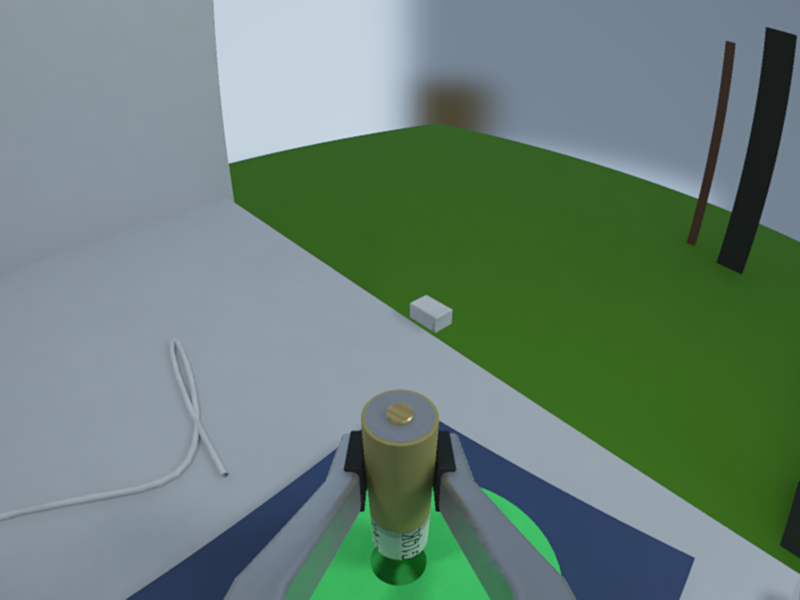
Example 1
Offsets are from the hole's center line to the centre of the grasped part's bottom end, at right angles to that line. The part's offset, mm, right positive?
0.6 mm
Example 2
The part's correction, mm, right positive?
-0.6 mm
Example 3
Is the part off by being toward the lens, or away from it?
Away from the lens, 5.4 mm.
